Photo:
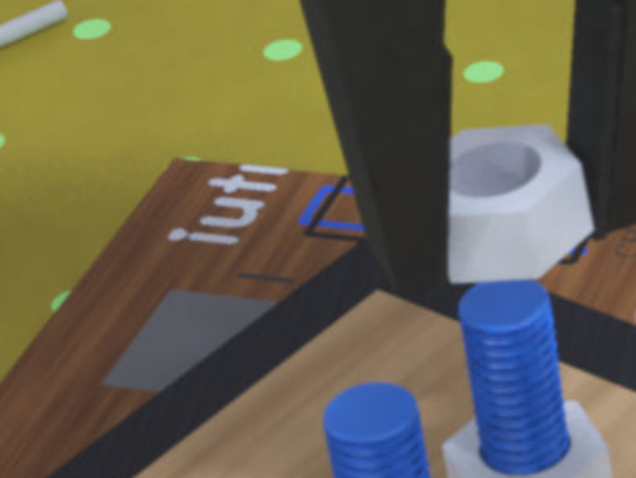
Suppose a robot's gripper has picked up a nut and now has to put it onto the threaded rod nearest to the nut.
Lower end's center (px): (507, 237)
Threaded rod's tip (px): (503, 301)
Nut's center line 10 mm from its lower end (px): (492, 171)
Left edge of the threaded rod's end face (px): (458, 307)
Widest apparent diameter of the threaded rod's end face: 90 px
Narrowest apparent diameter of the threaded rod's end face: 52 px
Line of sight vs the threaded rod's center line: 55 deg
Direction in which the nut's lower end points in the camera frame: [0.16, 0.81, 0.56]
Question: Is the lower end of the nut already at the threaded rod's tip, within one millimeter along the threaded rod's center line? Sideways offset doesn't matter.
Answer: No
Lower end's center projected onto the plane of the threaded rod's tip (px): (515, 296)
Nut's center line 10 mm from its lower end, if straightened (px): (497, 170)
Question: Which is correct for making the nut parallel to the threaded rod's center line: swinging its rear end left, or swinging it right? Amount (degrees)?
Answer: Right, 3 deg
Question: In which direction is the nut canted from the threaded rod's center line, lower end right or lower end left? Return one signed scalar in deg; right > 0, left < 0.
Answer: 3
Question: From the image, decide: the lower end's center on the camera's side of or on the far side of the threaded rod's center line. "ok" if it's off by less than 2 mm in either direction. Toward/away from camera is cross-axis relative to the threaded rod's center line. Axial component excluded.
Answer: ok
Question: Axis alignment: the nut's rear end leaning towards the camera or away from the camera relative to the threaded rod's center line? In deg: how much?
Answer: Away, 1 deg
